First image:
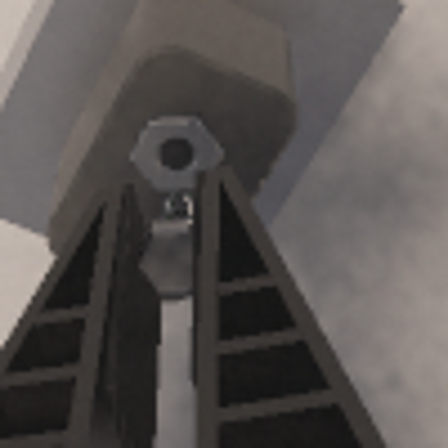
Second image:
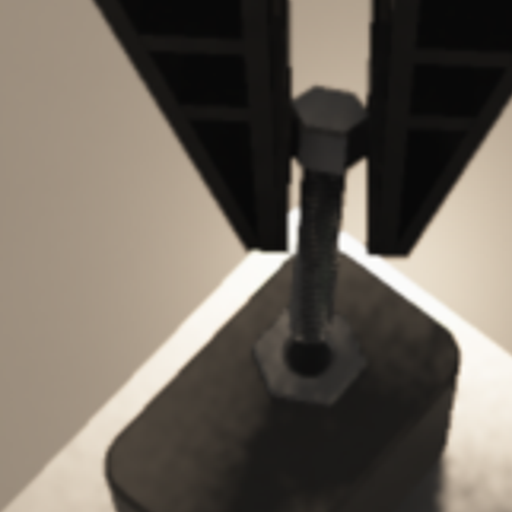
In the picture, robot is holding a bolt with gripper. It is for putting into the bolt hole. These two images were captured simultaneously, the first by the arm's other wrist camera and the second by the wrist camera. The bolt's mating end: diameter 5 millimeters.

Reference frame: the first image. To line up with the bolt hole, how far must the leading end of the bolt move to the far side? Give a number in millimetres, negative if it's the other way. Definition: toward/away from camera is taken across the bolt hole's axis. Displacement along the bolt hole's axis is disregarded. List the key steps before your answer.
The first image: tip at [179, 209], bolt hole at [176, 156]
The second image: tip at [309, 328], bolt hole at [309, 353]
Let g be the gap along the axis, d the offset away from the first image's camera, and s the offset to the right in the first image
s ≈ 0.7 mm
In the first image it looks 7.3 mm out along the axis: 0.51 g + 0.86 d = 7.3
In the second image it looks 2.8 mm out along the axis: 0.44 g - 0.86 d - 0.24 s = 2.8
Solving: g = 10.8 mm, d = 2.1 mm
So: -2.1

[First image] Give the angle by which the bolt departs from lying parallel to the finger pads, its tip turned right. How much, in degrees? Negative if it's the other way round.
-4

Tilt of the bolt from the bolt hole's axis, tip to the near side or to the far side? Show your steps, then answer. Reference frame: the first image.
Tip at [179, 209]
20 mm back along its center line: [174, 243]
If it were straight, that would be at [176, 294]
The difference has a component of 45.4 px to the near side
At about 6.43 px/mm, that's 45.4 / 6.43 = 7.1 mm
Its rear end leans asin(7.1 / 20) = 21° that way, so its tip points to the far side
So: far side

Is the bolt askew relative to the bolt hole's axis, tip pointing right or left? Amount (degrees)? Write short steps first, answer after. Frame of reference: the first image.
Tip at [179, 209]
20 mm back along its center line: [174, 243]
If it were straight, that would be at [176, 294]
The difference has a component of 3.6 px left
At about 7.95 px/mm, that's 3.6 / 7.95 = 0.5 mm
Its rear end leans asin(0.5 / 20) = 1° that way, so its tip points right
So: 1° right

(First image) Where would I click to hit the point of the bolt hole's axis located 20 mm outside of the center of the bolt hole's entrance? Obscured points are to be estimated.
[173, 233]

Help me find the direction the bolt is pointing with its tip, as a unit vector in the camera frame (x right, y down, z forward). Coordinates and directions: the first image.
[0.03, -0.09, 1.00]

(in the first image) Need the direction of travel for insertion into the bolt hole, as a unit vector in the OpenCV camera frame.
[0.02, -0.43, 0.90]

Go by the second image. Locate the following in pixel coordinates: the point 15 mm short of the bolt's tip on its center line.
[319, 223]

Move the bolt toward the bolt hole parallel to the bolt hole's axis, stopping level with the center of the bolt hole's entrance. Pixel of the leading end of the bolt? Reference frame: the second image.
[310, 370]

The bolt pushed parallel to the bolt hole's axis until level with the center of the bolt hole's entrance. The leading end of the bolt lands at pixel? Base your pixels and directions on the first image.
[180, 169]

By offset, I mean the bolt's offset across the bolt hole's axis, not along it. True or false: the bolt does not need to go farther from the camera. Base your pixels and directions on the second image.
False

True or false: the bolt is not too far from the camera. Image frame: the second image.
True
